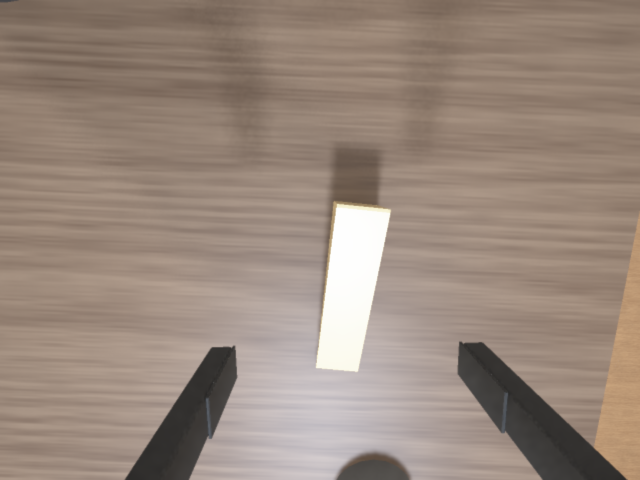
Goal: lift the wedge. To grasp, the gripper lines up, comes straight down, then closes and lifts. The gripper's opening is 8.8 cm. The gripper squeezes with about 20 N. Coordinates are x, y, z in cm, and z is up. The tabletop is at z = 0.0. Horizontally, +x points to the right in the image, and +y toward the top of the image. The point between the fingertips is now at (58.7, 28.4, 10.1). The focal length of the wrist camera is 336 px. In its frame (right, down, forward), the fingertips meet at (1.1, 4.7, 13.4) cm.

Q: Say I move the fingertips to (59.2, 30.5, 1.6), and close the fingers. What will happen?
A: It's held firmly, and lifts cleanly.

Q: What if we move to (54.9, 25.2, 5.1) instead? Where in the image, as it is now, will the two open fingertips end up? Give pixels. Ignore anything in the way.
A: (191, 367) and (348, 364)

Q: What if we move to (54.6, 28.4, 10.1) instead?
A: (133, 361) and (355, 357)

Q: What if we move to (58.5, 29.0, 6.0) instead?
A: (250, 309) and (420, 306)

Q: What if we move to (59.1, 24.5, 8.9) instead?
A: (254, 428) and (448, 425)

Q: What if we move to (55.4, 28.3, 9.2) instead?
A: (163, 354) and (370, 350)

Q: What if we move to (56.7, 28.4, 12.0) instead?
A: (165, 389) and (422, 384)

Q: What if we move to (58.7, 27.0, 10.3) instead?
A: (237, 396) and (457, 392)

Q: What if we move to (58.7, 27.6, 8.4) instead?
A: (246, 359) and (441, 355)
